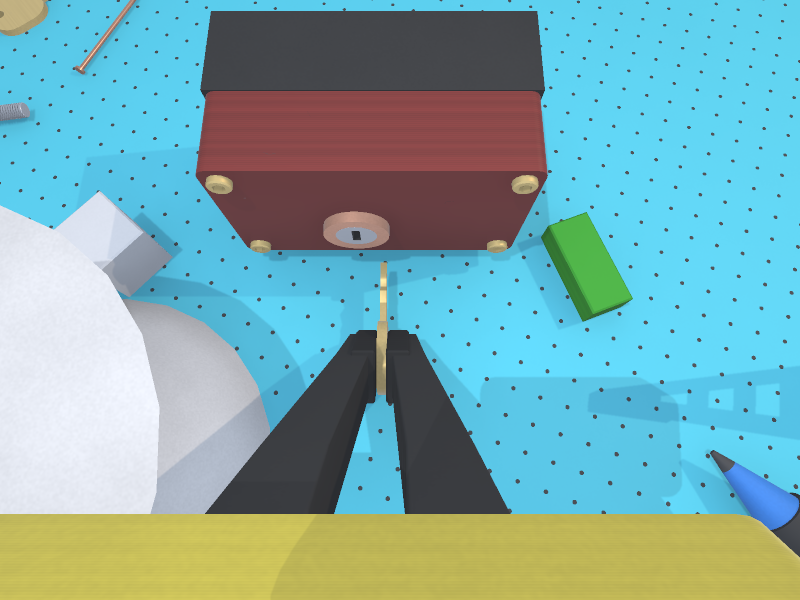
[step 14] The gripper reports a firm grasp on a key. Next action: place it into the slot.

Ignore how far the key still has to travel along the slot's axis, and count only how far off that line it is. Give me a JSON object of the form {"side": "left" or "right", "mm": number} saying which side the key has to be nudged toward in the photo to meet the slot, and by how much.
{"side": "left", "mm": 9.3}

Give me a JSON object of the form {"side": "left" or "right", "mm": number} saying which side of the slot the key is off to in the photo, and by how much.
{"side": "right", "mm": 9.3}

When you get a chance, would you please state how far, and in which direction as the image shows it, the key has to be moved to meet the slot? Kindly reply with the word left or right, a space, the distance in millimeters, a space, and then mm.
left 9.3 mm

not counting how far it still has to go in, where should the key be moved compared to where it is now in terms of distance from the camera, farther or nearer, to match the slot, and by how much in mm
nearer, 16.1 mm

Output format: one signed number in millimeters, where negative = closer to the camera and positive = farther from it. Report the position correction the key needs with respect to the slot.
-16.1

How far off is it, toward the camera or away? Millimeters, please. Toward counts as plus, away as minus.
-16.1 mm
